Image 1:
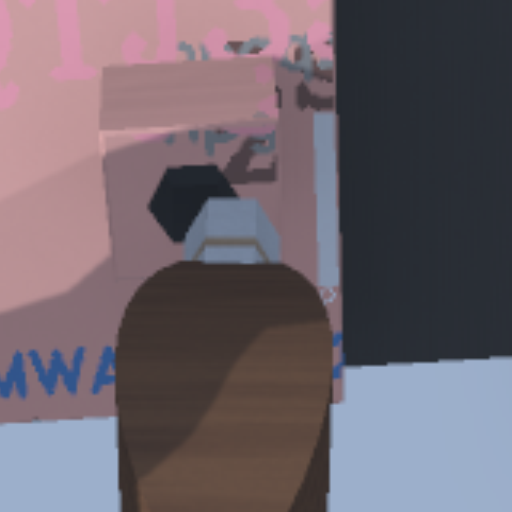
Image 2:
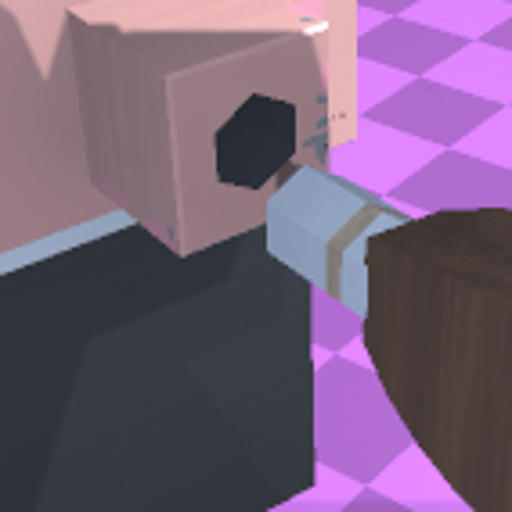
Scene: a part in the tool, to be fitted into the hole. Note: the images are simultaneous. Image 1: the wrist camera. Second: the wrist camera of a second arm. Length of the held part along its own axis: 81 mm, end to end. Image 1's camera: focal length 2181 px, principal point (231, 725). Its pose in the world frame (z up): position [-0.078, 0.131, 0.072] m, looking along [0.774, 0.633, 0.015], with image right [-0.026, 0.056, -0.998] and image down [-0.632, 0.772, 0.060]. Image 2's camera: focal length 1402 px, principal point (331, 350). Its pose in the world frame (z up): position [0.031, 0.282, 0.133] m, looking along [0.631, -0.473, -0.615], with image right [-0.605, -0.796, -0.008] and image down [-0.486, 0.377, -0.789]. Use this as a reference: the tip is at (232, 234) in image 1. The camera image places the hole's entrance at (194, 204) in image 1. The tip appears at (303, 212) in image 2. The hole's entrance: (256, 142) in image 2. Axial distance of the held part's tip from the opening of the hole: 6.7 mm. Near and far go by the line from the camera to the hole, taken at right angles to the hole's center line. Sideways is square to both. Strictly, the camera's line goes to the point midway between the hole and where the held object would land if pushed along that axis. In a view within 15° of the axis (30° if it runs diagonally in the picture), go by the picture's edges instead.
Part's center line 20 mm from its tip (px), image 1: (228, 338)
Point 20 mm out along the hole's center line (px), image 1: (197, 303)
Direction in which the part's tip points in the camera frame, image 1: [0.02, -0.63, 0.77]
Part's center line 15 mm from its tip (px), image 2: (421, 288)
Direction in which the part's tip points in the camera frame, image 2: [-0.60, -0.45, 0.66]
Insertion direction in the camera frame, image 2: [-0.60, -0.49, 0.63]
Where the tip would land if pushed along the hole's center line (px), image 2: (256, 179)
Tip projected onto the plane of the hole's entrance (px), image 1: (230, 203)
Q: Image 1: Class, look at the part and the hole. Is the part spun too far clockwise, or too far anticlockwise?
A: clockwise
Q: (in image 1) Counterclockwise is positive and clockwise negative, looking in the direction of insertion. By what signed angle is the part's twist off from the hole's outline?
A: -3°
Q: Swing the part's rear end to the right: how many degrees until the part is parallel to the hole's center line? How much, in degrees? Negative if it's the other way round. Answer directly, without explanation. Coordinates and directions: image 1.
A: 3
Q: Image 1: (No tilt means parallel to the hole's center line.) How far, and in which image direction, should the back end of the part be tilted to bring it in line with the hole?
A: 3° to the right
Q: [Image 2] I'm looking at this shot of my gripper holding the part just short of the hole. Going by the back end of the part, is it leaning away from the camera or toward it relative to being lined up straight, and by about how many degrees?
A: Toward the camera, 2°
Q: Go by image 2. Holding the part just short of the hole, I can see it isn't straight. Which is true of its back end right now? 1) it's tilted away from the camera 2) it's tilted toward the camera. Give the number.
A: 2
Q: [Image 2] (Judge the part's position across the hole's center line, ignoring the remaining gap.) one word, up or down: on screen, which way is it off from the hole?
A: down
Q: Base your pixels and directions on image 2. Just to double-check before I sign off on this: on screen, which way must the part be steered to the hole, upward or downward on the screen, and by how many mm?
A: Upward, 2.5 mm
